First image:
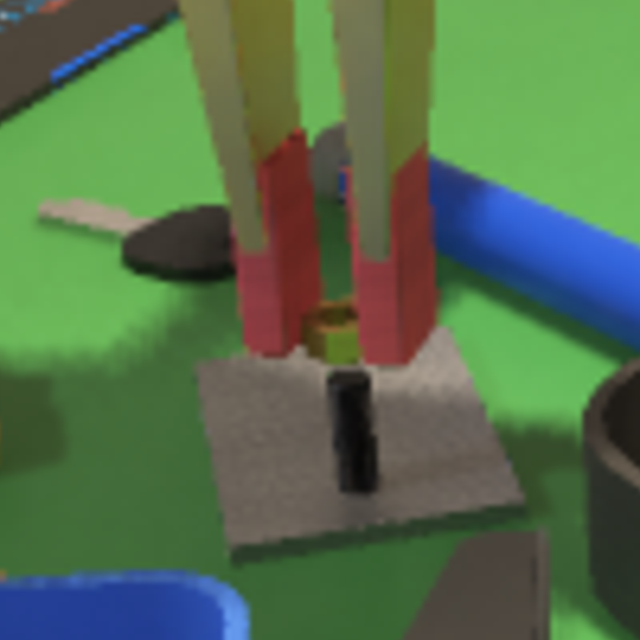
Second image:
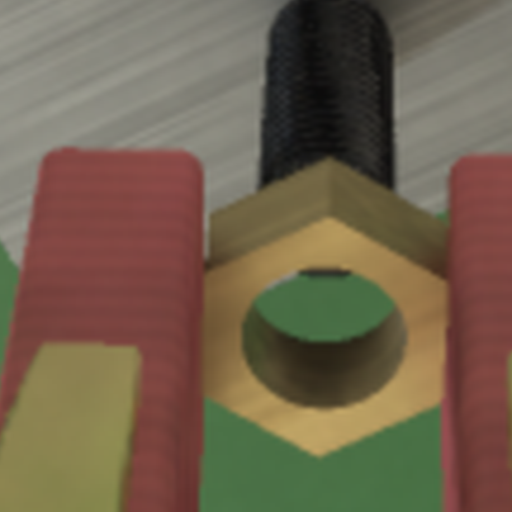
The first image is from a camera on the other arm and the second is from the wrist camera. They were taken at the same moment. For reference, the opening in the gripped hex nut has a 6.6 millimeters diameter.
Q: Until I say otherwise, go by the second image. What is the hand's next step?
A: It's lined up and straight, so push it straight on.
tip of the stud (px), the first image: (348,376)
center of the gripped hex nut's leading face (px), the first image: (344,349)
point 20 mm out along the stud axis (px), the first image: (334,237)
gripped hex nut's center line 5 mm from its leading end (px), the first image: (341,315)
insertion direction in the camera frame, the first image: [0.04, 0.87, 0.49]
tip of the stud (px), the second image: (325,221)
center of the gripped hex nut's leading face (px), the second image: (324,273)
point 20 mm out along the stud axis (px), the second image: (320,492)
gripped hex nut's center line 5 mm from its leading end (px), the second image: (324,337)
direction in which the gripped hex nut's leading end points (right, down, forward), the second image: [0.00, -0.45, 0.89]
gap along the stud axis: 4 mm
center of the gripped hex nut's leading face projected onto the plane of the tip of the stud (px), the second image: (325,224)
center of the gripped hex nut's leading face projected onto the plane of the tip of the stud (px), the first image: (347,376)
